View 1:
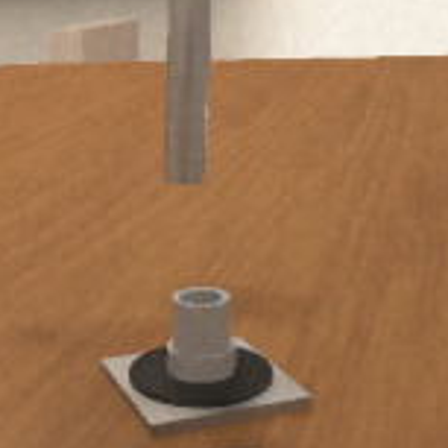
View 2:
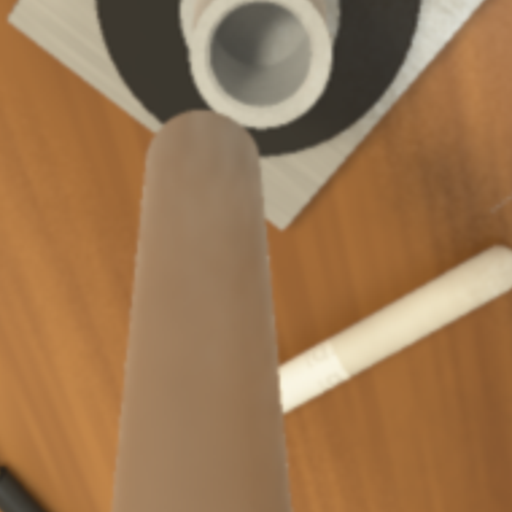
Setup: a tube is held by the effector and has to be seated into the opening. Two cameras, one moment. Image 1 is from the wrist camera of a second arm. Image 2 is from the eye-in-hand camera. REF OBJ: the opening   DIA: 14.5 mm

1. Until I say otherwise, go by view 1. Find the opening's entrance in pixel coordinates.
[201, 296]
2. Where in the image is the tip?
[183, 181]
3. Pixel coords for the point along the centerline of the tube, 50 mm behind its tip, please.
[190, 17]
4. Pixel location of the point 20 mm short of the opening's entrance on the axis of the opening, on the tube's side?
[201, 239]
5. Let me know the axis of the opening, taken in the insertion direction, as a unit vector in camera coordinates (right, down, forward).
[0.05, 0.91, 0.41]
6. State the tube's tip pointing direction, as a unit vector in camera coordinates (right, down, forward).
[0.00, 0.92, 0.38]
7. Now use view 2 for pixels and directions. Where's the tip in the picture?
[203, 168]
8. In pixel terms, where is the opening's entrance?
[260, 57]
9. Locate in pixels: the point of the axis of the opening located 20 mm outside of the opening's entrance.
[262, 112]
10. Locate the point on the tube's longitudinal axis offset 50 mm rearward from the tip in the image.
[202, 375]
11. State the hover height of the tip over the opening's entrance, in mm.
38.9 mm
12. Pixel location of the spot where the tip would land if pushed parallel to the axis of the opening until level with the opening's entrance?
[210, 52]
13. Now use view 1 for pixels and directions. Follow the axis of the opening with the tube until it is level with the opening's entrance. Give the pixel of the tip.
[184, 292]
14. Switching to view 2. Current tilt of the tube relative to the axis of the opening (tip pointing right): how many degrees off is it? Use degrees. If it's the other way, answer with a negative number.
-1
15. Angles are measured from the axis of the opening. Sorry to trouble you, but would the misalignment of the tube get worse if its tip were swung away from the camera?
Yes
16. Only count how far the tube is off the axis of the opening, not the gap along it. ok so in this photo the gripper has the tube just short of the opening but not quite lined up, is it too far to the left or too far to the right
too far to the left
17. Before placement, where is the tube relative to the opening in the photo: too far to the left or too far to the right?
It's too far to the left.
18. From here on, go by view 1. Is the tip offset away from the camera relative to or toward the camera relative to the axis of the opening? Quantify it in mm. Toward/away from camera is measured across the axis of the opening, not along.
Away, 4.1 mm
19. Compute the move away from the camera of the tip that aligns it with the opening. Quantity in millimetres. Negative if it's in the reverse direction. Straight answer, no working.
-4.1
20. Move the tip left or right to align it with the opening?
Right
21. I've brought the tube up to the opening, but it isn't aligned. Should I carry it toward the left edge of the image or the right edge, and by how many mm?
The right edge, 5.8 mm
